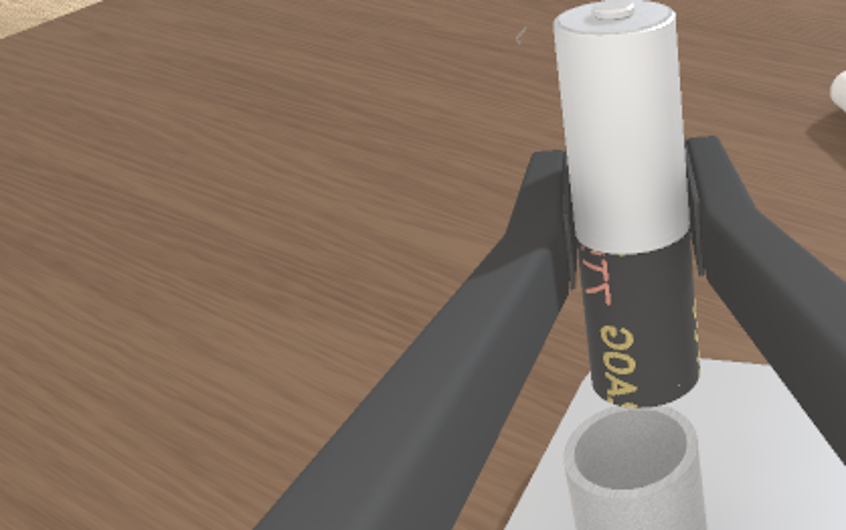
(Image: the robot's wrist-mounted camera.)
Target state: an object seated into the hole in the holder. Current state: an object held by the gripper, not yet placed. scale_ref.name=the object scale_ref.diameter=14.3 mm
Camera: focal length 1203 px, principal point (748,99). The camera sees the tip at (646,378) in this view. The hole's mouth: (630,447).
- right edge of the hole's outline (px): (686,438)
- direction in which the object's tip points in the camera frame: [0.05, 0.93, 0.35]
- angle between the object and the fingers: 88°
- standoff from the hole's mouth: 11.3 mm
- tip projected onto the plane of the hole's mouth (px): (654,443)
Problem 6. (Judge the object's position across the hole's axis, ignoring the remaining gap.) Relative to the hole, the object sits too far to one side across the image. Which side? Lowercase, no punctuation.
right
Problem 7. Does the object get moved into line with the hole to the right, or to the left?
left
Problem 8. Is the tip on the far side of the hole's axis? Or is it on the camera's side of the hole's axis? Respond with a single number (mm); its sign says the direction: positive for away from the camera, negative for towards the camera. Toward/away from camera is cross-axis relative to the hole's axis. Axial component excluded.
0.1
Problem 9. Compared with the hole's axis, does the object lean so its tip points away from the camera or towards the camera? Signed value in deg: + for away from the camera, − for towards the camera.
-6
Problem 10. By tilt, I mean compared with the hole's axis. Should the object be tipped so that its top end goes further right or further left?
left
